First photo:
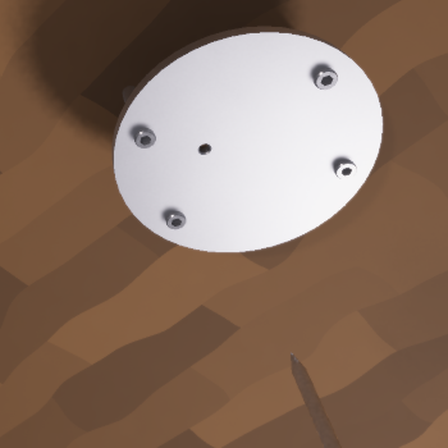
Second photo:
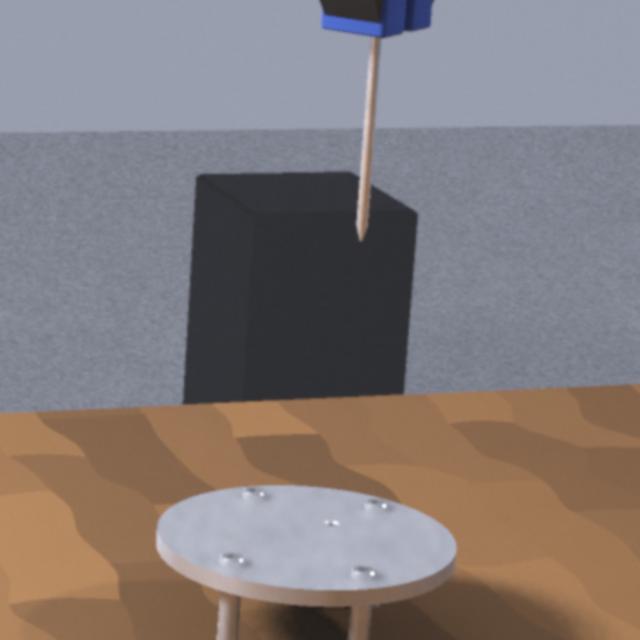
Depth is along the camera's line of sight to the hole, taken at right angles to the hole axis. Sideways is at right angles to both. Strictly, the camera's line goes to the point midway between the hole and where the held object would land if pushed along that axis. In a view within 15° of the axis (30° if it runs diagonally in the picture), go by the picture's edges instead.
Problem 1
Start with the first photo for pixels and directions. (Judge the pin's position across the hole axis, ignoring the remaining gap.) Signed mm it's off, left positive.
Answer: 0.9 mm
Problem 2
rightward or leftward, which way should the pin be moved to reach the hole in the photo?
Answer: rightward
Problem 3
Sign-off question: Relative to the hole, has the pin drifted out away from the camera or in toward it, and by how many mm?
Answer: In toward the camera, 2.1 mm
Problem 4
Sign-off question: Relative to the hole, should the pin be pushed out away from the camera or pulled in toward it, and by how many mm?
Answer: Out away from the camera, 2.1 mm
